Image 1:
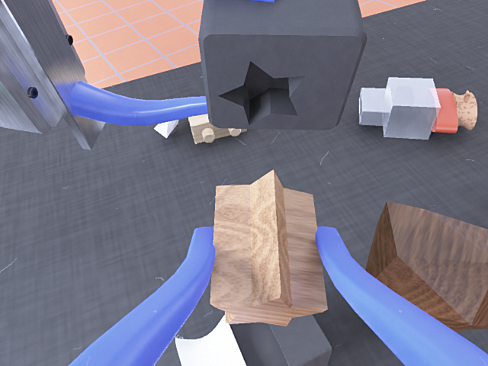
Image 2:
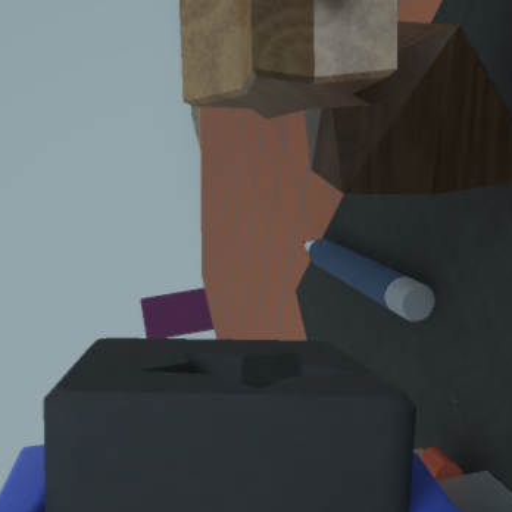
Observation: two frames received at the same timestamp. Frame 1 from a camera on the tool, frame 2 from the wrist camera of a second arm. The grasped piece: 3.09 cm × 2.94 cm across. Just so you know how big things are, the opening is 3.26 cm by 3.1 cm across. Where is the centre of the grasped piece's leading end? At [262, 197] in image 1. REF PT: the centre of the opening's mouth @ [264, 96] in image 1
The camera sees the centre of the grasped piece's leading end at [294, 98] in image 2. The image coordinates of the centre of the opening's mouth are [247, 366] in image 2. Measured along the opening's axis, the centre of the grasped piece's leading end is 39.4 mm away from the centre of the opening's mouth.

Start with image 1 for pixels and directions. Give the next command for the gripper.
Swing the grasped piece's rear end 3° farther from the camera, pivoting on its leading end. Turn it 27° counterclockwise, as seen from its rear end. Move the grasped piece 0.8 mm right and 5.4 mm closer to the camera. Then guide it straight in.
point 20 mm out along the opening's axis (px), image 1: [264, 139]
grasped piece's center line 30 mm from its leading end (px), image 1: [265, 288]
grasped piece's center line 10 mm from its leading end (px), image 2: [292, 26]
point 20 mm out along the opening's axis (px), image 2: [251, 234]
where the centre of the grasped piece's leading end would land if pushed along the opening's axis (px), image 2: [283, 367]
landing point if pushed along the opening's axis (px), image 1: [261, 106]

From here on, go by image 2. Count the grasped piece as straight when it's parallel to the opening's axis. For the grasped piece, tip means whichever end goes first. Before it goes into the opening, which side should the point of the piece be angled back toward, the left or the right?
It should be angled back toward the left.

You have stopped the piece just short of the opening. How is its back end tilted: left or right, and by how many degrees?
Left, 3°
